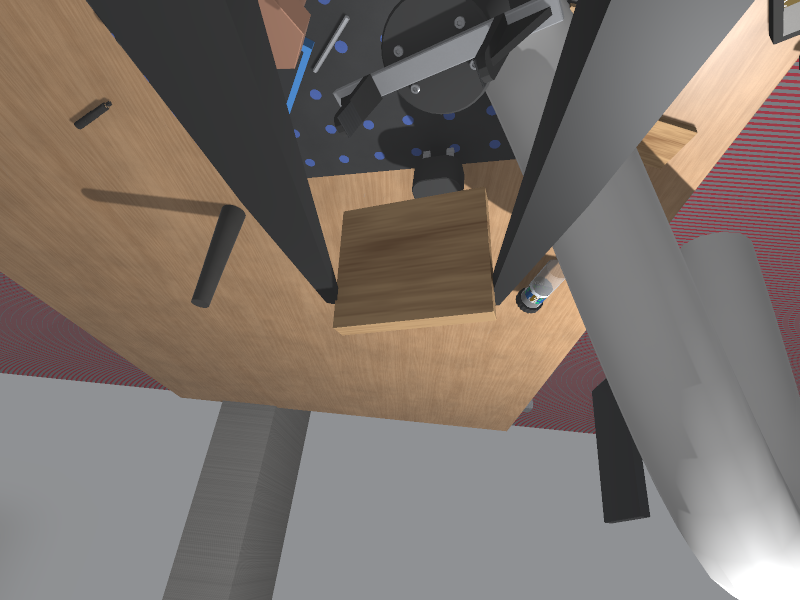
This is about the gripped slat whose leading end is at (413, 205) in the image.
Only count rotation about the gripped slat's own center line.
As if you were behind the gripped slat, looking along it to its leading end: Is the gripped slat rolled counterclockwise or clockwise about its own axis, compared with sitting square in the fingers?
Counterclockwise
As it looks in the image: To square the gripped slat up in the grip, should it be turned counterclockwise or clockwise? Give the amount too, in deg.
Clockwise, 17°
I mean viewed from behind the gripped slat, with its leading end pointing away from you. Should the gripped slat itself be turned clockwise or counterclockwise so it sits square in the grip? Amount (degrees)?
Clockwise, 17°
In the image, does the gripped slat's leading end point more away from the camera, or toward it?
Away
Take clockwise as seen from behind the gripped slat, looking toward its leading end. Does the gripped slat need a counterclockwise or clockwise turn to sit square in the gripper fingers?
Clockwise
